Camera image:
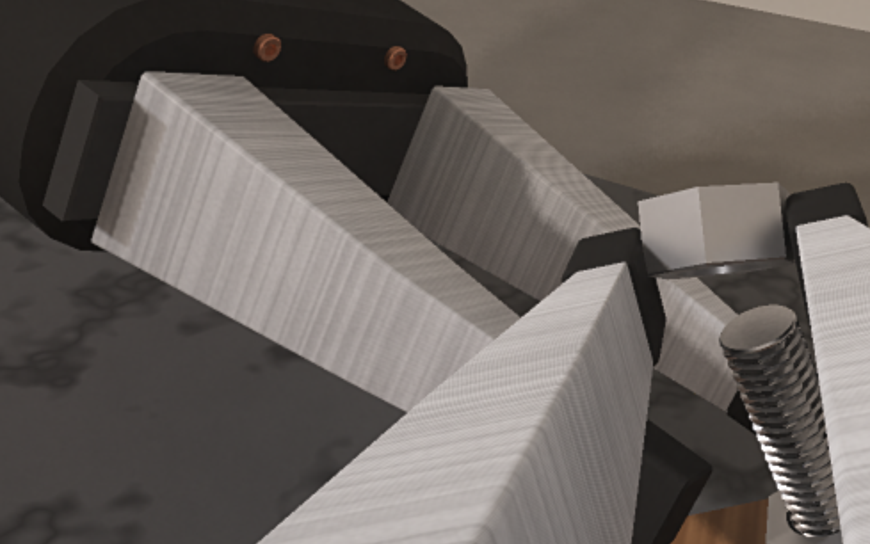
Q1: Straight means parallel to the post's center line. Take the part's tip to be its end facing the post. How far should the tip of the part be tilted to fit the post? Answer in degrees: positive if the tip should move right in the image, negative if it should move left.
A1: +15°
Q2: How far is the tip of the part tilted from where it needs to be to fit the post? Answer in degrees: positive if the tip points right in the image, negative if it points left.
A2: -15°
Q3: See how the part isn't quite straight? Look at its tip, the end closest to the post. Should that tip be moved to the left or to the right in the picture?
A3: Right
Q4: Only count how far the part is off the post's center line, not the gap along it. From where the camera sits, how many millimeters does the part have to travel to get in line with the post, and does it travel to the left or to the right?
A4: 1.5 mm, to the right
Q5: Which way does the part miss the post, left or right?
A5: left
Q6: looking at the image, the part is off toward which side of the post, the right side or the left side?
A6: the left side
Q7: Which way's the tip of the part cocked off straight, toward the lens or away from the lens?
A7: Toward
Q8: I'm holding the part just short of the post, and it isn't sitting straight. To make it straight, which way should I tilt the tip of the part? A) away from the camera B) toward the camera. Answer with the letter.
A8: A
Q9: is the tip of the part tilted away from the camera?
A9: no
